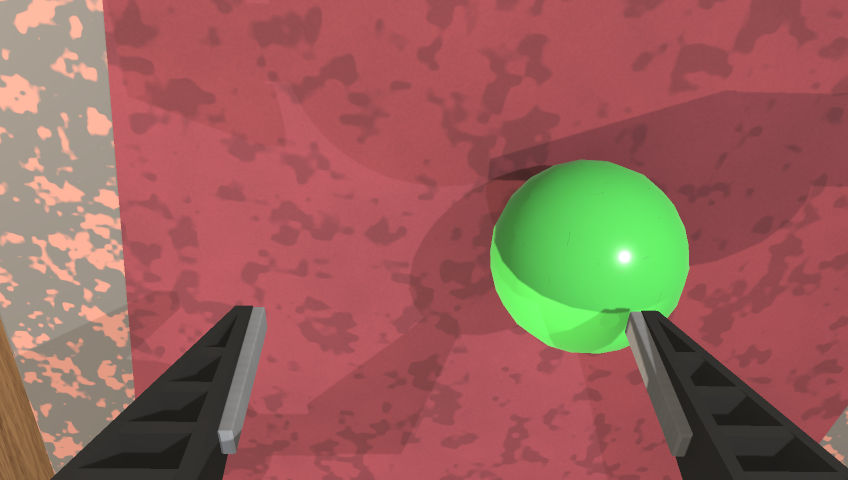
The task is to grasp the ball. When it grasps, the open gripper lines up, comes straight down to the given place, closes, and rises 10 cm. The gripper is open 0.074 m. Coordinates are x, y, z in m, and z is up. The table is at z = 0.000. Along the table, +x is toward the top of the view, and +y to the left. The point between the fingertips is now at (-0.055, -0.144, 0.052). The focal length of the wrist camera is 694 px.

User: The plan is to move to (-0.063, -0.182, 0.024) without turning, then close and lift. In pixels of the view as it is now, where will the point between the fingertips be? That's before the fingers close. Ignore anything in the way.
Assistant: (596, 269)

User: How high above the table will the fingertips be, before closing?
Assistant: 0.024 m

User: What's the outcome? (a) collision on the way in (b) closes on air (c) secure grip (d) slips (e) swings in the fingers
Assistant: c

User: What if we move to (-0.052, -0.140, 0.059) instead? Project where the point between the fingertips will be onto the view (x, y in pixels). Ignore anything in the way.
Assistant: (432, 334)

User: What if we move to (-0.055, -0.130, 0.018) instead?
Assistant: (383, 229)
